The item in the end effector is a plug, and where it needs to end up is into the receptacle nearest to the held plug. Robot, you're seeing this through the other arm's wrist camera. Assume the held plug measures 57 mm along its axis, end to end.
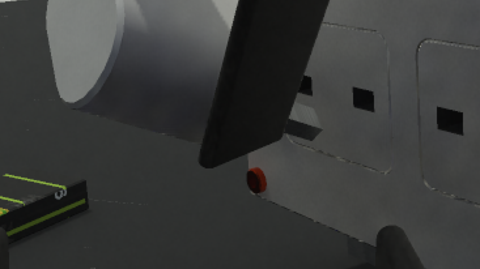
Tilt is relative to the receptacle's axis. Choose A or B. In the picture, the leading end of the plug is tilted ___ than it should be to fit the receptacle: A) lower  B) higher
A

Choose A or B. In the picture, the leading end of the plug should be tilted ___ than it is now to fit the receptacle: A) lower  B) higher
B

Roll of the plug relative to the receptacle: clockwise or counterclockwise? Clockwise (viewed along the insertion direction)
clockwise

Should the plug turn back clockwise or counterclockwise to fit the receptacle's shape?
counterclockwise

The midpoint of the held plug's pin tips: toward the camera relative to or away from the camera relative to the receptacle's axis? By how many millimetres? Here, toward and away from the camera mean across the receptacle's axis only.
away, 1 mm

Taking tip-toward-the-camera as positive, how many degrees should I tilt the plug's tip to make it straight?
7 degrees

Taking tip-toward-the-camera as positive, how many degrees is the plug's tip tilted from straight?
-7 degrees

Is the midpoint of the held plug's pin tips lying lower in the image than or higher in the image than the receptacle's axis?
higher

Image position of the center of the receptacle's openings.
[331, 91]

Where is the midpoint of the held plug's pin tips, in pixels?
[299, 90]

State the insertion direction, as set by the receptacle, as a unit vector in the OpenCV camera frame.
[0.86, -0.16, 0.49]

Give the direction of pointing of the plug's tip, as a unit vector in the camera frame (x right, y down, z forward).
[0.81, 0.28, 0.51]

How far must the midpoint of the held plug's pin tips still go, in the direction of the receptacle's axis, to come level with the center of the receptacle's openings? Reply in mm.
8 mm

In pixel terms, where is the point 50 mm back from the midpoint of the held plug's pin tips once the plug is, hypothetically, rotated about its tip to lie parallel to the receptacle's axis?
[99, 135]

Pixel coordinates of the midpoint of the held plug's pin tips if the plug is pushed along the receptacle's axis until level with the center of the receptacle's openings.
[328, 83]

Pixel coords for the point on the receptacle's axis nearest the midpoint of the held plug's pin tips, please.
[303, 98]
